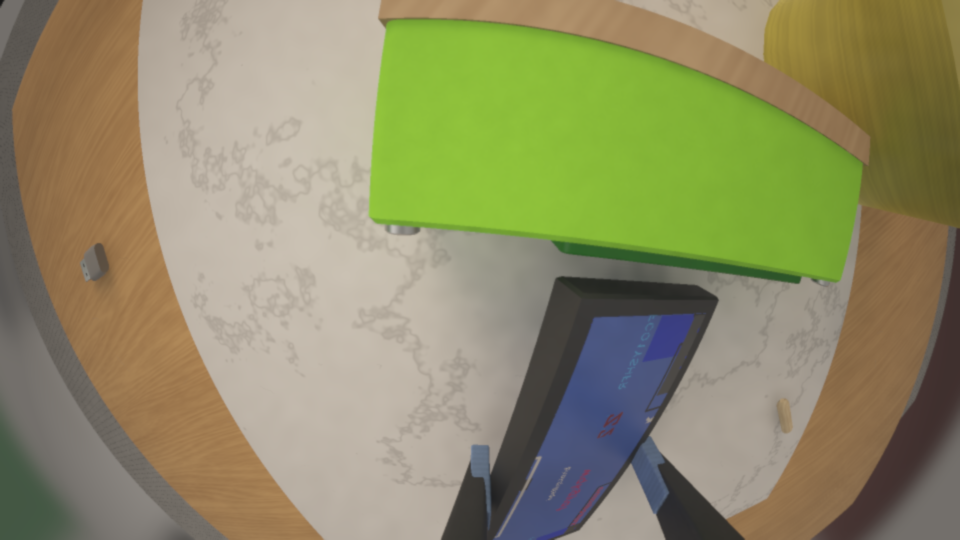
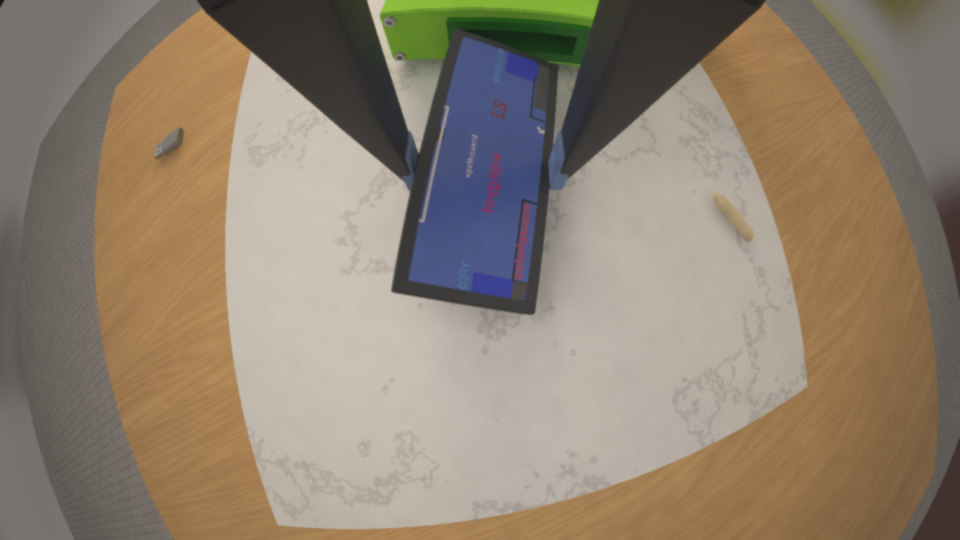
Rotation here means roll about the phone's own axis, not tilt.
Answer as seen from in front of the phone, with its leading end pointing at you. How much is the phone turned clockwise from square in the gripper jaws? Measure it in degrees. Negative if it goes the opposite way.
-19.8

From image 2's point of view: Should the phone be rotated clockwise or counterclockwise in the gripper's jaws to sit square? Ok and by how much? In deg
counterclockwise, 19.8°

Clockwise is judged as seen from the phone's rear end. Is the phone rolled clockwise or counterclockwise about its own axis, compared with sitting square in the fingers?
clockwise

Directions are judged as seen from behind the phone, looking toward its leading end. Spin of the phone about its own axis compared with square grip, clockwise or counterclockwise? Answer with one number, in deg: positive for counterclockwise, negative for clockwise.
-19.8
